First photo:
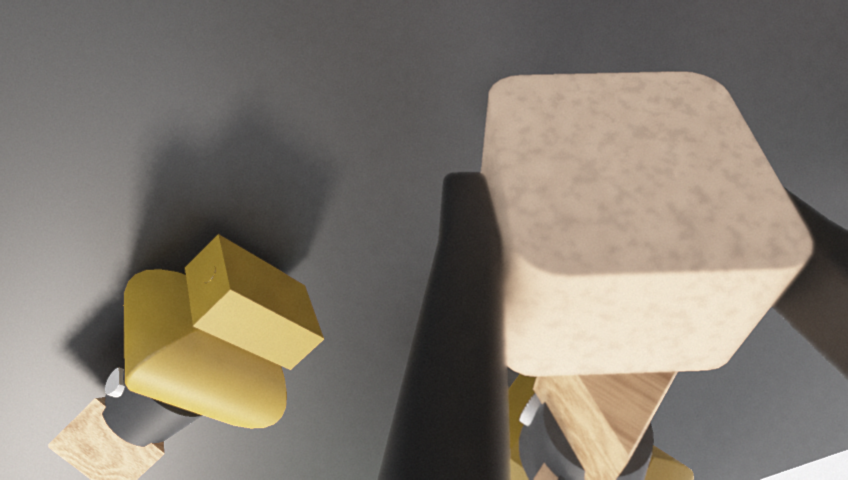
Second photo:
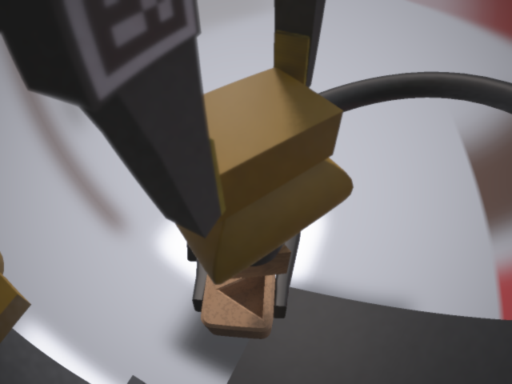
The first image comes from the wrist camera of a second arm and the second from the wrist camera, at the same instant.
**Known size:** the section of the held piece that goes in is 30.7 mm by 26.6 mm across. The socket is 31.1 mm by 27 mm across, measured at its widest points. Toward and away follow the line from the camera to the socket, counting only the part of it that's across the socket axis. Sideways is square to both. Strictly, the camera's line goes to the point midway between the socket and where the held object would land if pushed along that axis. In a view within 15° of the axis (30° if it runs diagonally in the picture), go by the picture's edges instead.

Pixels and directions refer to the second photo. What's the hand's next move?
Turn the held piece 40° clockwise, as seen from its rear end. Shift the held piece 4.9 mm left and 8.8 mm to the near side. Then slide it straight in.
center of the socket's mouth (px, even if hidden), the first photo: (623, 276)
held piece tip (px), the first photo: (622, 378)
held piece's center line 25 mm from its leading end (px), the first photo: (597, 425)
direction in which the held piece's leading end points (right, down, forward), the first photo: [0.00, -0.64, -0.77]
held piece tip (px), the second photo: (255, 261)
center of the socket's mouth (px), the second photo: (248, 292)
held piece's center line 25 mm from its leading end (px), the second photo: (254, 240)
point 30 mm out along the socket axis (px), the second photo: (246, 273)
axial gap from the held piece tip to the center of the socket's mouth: 23.9 mm
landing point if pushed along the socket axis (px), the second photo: (256, 277)
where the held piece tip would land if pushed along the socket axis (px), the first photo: (654, 317)
